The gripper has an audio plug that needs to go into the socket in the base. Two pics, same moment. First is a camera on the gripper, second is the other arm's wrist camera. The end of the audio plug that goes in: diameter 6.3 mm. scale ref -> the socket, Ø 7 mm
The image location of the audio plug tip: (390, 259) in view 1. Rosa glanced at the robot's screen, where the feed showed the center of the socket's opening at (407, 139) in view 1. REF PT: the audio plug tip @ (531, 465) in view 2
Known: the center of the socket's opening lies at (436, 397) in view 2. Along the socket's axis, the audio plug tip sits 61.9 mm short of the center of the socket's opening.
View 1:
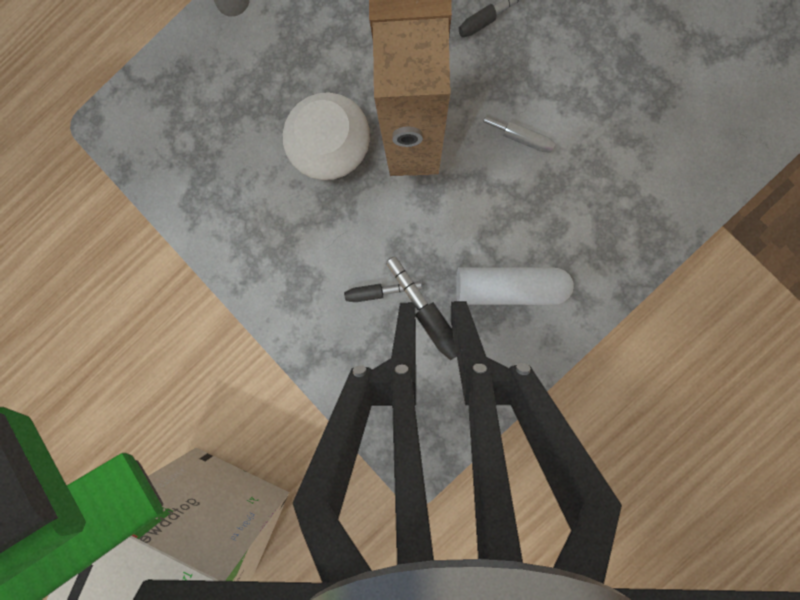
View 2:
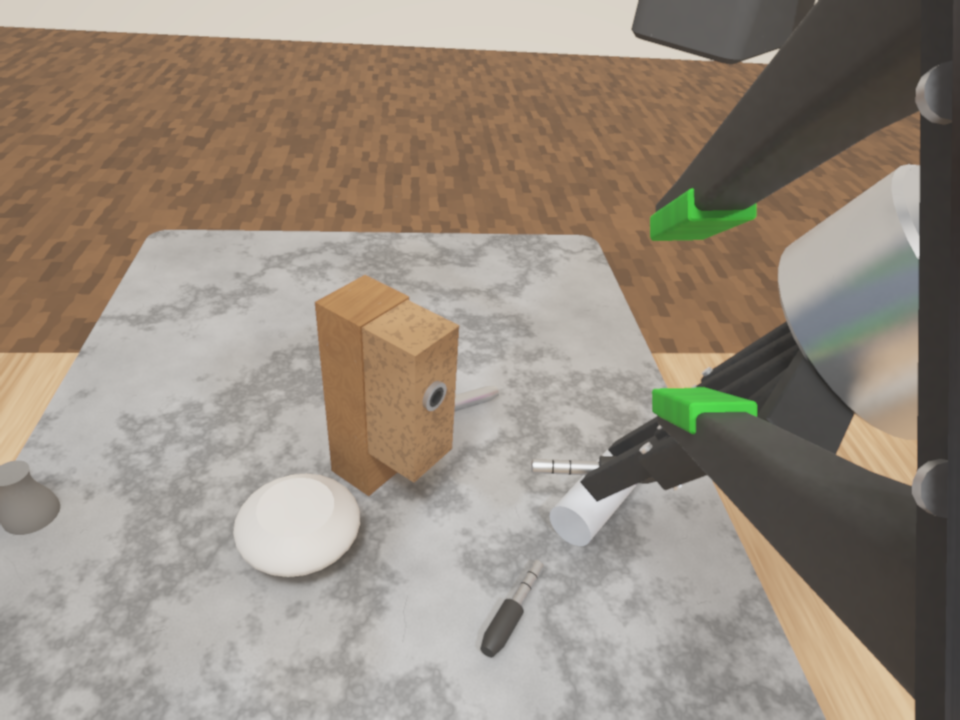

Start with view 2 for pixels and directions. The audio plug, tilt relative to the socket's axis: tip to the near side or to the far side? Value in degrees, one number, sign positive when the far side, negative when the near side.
-20
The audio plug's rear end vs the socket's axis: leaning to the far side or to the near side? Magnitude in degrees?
Far side, 20°
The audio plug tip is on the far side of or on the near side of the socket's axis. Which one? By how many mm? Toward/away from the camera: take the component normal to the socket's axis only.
Near side, 8.1 mm
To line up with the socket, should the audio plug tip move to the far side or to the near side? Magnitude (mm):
Far side, 8.1 mm
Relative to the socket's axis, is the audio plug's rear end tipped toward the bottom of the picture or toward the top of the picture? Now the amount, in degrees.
Up, 27°
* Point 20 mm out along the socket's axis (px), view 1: (408, 177)
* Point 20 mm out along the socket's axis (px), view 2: (468, 415)
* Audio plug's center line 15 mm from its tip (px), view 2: (565, 467)
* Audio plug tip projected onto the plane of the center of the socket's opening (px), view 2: (423, 403)
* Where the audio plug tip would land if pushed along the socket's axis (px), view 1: (388, 138)
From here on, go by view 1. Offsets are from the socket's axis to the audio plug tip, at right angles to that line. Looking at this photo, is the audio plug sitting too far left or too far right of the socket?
It's sitting too far left.
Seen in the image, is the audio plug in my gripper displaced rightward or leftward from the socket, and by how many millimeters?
Leftward, 10.0 mm
